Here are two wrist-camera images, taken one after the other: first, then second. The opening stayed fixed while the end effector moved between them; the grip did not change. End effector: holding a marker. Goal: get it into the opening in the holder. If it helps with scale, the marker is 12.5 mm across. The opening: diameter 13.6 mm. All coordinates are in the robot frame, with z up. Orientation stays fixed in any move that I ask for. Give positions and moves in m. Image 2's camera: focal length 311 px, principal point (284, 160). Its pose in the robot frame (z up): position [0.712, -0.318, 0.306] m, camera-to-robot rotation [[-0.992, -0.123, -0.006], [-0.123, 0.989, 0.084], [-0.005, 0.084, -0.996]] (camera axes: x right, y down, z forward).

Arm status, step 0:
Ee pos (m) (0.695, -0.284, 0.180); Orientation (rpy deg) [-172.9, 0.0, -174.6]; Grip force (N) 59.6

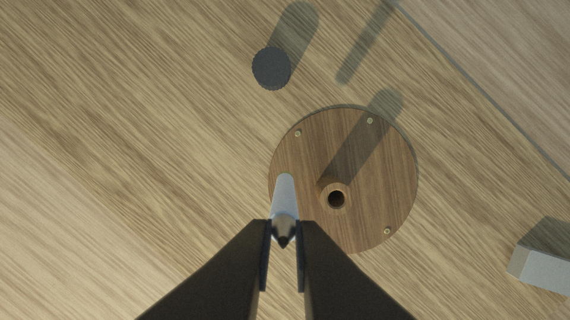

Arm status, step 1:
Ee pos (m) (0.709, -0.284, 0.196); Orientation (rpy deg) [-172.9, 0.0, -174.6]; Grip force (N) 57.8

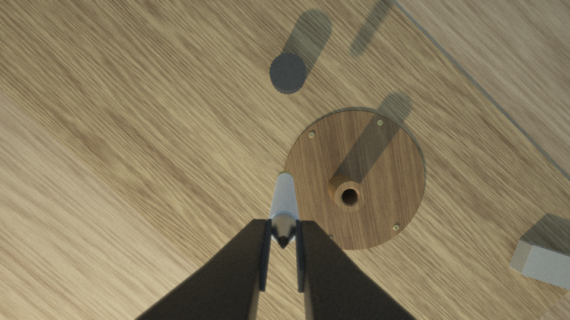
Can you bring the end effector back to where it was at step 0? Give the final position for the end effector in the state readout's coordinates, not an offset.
(0.695, -0.284, 0.180)
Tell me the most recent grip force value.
57.8 N
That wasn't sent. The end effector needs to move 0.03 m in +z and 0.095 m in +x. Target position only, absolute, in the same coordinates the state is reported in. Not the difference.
(0.804, -0.284, 0.226)
